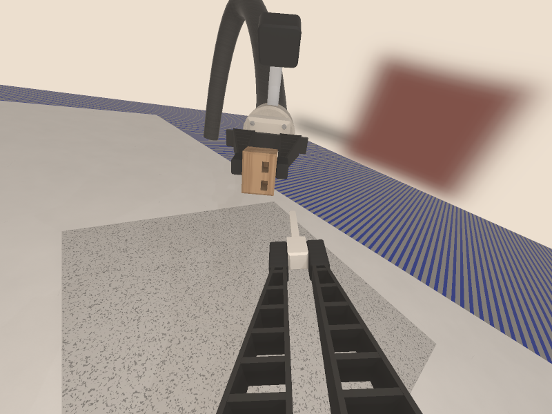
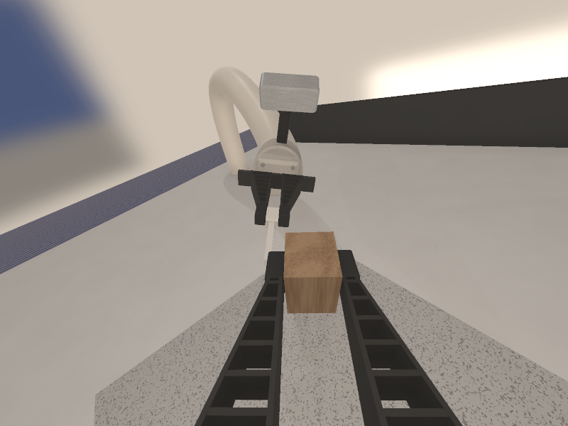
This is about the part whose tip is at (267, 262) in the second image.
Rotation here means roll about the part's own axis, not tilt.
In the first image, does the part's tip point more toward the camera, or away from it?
Away
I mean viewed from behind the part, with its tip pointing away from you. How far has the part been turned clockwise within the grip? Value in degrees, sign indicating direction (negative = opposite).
0
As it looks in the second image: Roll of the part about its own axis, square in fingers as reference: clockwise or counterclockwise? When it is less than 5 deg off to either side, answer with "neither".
neither
